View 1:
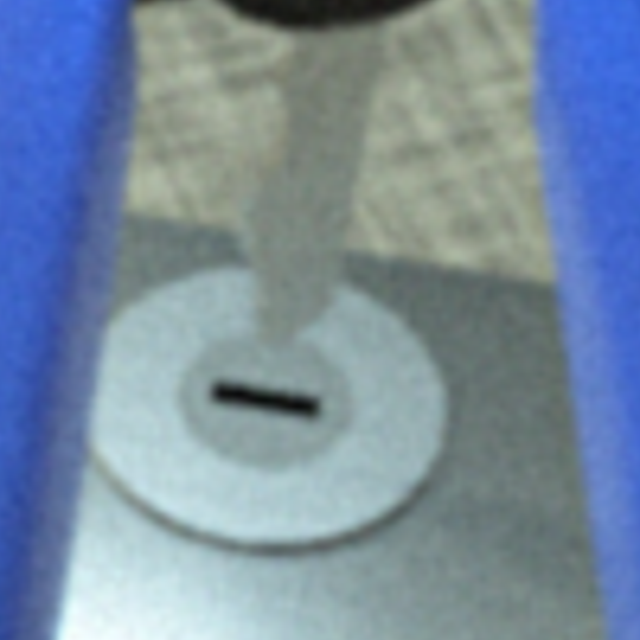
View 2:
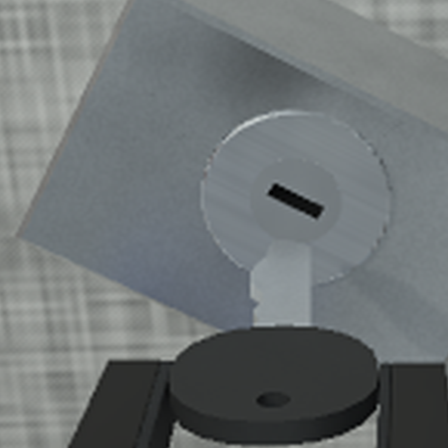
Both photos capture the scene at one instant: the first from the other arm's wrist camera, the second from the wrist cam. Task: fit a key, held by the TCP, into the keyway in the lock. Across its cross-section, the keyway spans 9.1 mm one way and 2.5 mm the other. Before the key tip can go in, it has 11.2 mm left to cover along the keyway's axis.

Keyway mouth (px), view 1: (265, 400)
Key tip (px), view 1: (272, 333)
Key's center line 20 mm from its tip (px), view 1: (306, 141)
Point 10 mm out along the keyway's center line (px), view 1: (275, 318)
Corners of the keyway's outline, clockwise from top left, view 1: (213, 379), (322, 398), (317, 420), (208, 402)
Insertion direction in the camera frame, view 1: [-0.09, 0.76, 0.64]
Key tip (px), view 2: (282, 246)
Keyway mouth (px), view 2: (295, 201)
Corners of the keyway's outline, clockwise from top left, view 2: (273, 182), (324, 207), (317, 219), (266, 195)
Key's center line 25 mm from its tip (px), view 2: (278, 314)
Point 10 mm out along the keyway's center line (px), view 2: (290, 228)
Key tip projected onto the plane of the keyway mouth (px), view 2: (289, 215)
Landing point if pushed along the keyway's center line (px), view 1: (261, 425)
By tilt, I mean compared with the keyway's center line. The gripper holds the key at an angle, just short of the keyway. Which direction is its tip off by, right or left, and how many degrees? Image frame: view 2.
Left, 4 degrees
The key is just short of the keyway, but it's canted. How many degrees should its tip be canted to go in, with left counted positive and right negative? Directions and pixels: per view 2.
-4°
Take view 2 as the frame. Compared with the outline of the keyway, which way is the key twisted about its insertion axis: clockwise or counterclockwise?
It's twisted counterclockwise.
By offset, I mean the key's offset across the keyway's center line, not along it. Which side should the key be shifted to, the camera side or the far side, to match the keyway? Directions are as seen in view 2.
The camera side, 2.7 mm.
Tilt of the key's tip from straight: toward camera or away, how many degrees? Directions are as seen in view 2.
Away, 5°
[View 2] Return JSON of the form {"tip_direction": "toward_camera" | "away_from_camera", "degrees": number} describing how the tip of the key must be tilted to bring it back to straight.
{"tip_direction": "toward_camera", "degrees": 5}
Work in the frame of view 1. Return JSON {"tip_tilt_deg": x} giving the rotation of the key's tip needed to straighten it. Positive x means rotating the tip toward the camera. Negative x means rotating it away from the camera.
{"tip_tilt_deg": -6}
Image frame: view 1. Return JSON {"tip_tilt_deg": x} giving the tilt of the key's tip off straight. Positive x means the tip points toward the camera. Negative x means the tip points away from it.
{"tip_tilt_deg": 6}
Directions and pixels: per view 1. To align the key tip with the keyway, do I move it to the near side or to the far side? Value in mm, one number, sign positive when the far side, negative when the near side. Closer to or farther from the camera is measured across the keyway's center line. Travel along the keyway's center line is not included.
+2.8
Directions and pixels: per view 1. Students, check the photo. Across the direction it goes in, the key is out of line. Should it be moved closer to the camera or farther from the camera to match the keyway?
Farther
